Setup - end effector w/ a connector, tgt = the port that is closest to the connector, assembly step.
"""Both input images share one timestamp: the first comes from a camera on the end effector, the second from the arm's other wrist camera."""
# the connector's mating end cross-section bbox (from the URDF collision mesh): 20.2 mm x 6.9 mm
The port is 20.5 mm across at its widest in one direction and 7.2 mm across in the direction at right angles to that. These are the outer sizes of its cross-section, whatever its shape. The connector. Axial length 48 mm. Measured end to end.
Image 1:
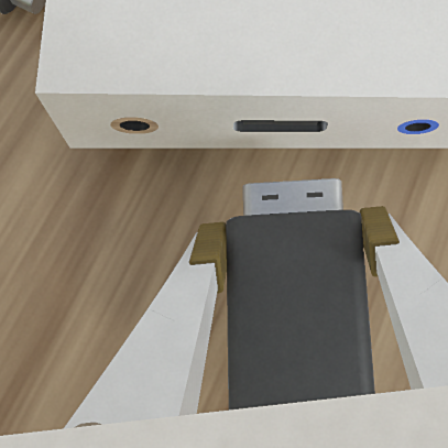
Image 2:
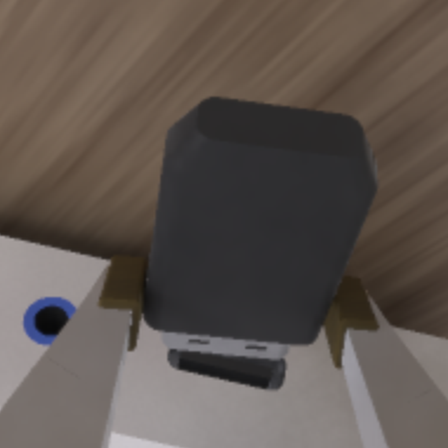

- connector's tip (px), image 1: (292, 184)
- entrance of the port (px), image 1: (280, 126)
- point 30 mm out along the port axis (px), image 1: (284, 265)
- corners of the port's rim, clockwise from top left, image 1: (233, 120), (329, 120), (325, 132), (232, 132)
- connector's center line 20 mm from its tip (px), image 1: (297, 284)
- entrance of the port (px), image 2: (227, 361)
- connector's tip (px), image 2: (225, 335)
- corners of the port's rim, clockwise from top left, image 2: (173, 329), (288, 355), (282, 393), (164, 366)
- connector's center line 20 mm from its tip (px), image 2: (245, 262)
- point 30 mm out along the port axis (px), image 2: (258, 266)
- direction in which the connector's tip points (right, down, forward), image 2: [-0.18, 0.68, 0.71]
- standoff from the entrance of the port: 14 mm
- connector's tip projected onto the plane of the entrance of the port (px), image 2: (213, 375)
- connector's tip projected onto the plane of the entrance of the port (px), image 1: (290, 120)

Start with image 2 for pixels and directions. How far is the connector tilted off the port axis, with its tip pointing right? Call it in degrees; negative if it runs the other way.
1.3

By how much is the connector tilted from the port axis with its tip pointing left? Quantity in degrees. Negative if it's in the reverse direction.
-1.3

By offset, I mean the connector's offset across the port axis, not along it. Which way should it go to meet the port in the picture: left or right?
Right

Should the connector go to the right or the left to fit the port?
It should go to the right.

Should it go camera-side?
No.

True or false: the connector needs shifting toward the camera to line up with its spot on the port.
False

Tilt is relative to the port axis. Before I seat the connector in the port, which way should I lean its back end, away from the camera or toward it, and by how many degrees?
Toward the camera, by 2.1 degrees.

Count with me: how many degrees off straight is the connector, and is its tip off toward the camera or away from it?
2.1 degrees, toward the camera.

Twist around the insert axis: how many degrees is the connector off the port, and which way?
7.4°, counterclockwise

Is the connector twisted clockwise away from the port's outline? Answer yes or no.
No

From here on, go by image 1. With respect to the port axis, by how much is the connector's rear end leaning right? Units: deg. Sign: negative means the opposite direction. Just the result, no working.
0.9
